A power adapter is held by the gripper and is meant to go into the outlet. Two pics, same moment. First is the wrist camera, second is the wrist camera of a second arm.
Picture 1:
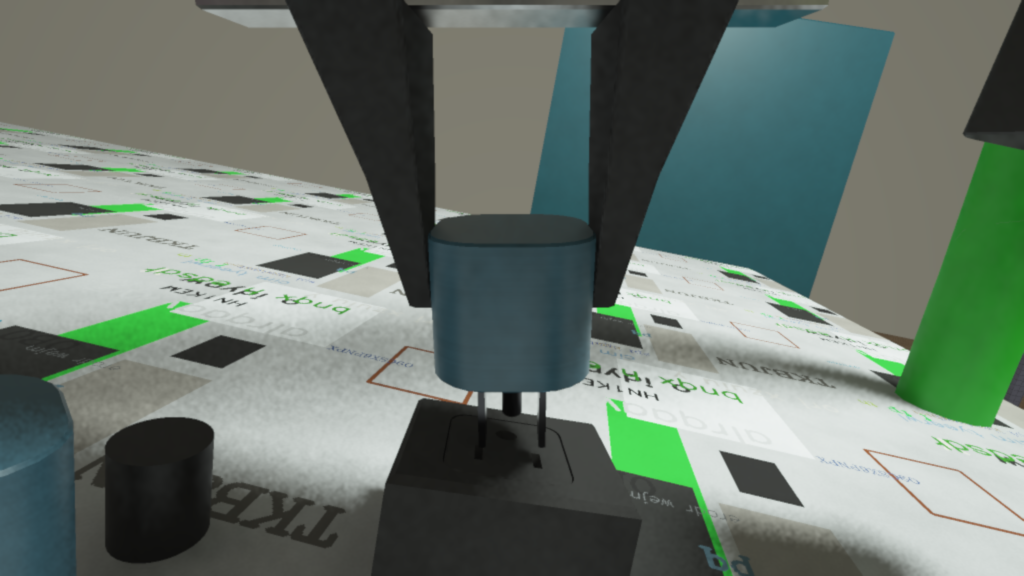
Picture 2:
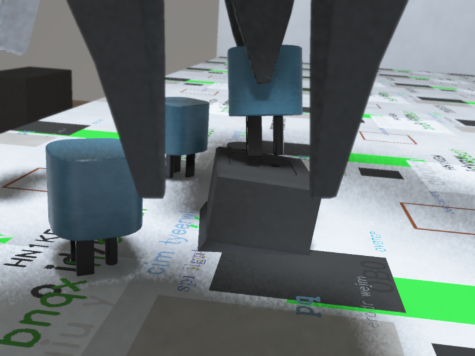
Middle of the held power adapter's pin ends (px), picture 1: x=512, y=426
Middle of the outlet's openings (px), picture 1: x=507, y=446
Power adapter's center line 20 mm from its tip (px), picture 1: x=512, y=346
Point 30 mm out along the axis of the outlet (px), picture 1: x=530, y=318
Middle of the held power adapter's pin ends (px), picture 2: x=265, y=155
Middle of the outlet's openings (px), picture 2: x=261, y=163
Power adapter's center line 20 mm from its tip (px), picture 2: x=264, y=110
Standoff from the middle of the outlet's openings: 4.3 mm
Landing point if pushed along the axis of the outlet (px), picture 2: x=263, y=164
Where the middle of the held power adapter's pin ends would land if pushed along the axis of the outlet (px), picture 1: x=508, y=444
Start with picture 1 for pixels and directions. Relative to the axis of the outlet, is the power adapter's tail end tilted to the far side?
No
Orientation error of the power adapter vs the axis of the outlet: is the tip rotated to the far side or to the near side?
Far side
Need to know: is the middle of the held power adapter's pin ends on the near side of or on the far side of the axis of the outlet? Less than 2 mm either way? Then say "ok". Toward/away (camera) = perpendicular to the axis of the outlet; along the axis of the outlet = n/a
ok
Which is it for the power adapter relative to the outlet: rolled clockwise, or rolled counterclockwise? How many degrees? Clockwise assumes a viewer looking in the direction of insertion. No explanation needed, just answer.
Clockwise, 2°
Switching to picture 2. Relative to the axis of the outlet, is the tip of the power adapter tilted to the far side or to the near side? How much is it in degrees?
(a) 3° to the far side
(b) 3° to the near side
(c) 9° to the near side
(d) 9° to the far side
c
